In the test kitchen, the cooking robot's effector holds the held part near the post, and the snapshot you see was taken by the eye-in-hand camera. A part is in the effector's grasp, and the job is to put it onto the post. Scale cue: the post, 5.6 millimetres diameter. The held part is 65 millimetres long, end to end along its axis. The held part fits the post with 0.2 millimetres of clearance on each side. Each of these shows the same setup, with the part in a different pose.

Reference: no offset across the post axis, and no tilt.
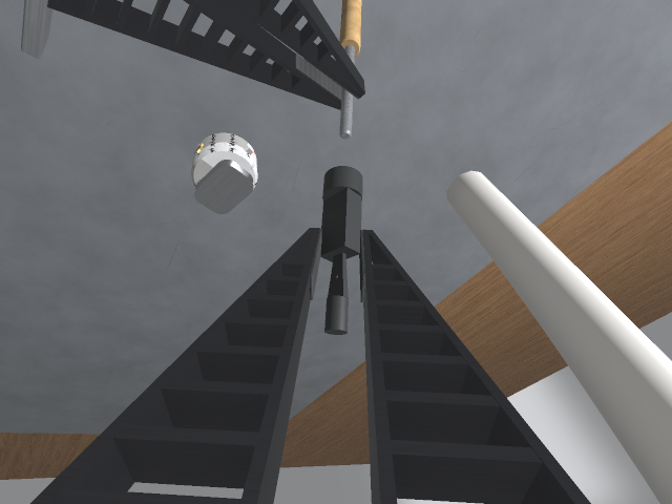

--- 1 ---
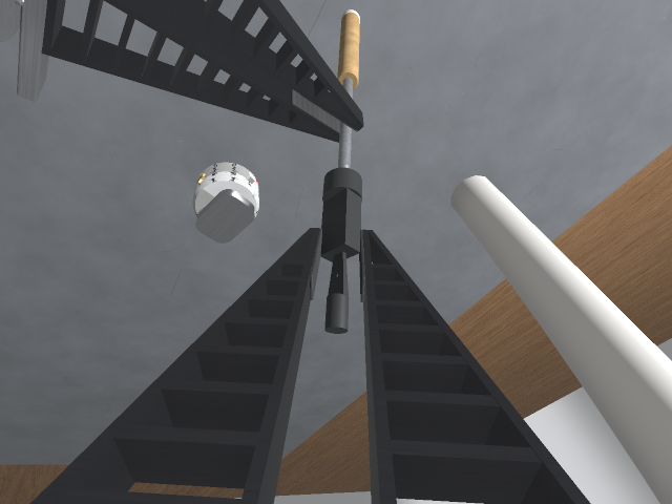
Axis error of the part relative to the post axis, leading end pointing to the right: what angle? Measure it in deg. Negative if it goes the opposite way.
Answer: 0
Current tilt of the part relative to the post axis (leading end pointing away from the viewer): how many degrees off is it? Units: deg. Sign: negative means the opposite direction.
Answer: 0

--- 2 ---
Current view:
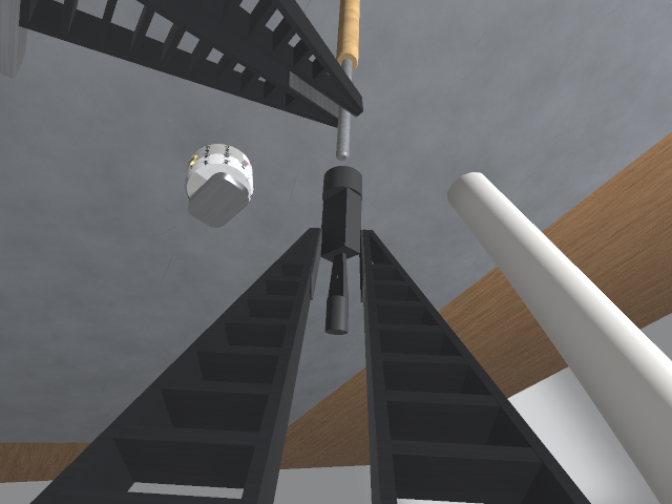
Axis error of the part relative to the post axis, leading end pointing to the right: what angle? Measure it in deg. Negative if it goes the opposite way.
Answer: 0
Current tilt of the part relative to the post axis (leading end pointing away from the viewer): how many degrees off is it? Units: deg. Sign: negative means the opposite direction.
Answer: 0

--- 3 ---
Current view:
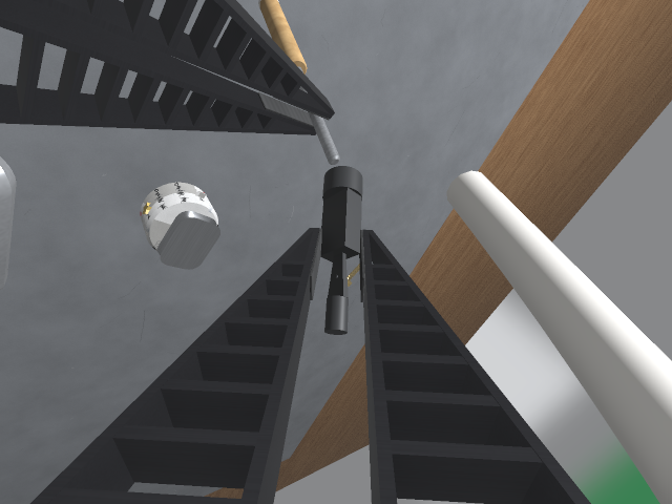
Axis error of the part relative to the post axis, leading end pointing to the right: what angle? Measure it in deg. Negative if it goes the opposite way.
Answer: 20
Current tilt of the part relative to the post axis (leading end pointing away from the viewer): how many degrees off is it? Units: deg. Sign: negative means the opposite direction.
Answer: 7

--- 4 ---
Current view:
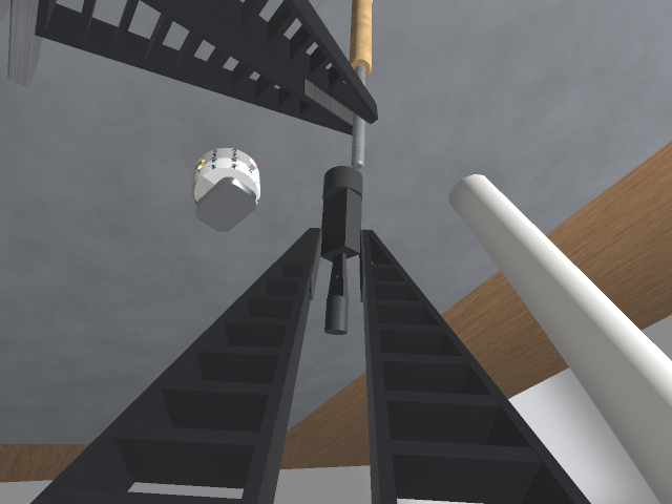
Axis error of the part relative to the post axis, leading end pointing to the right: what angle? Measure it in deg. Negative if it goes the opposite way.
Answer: 0
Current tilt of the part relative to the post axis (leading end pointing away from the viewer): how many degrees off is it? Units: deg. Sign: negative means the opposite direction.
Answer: 0

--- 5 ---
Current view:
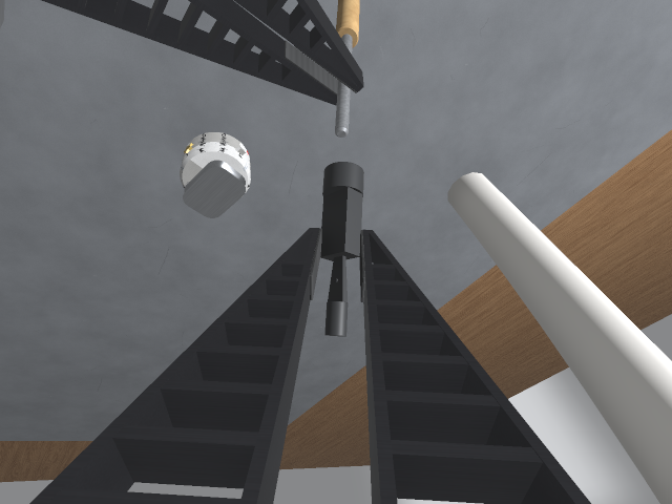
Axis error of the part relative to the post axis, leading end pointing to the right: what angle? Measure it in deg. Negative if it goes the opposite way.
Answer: 0
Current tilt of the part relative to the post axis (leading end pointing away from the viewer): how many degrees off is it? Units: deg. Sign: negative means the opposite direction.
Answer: -10

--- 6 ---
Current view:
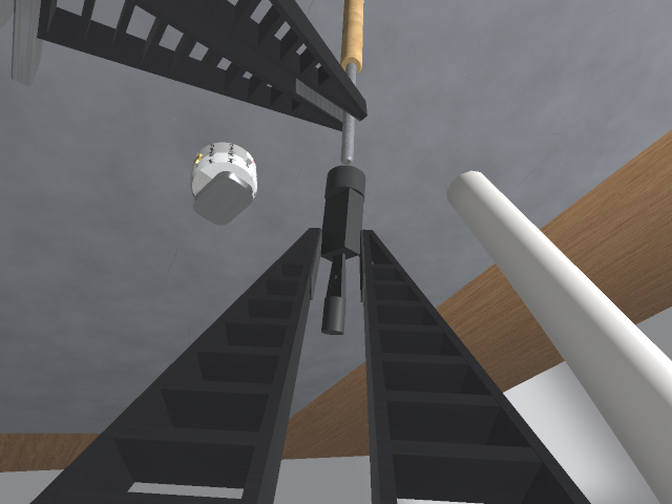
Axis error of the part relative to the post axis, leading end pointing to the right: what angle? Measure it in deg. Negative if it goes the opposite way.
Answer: 2
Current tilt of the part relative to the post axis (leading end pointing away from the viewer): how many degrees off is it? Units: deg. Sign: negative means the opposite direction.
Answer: 0

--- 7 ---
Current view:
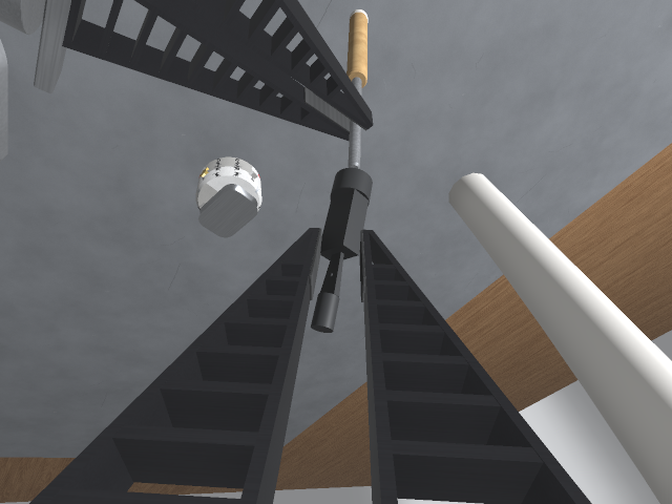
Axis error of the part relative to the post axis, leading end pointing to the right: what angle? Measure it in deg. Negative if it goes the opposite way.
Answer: 8
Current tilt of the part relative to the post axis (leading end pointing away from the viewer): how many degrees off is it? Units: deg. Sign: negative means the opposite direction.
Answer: 0
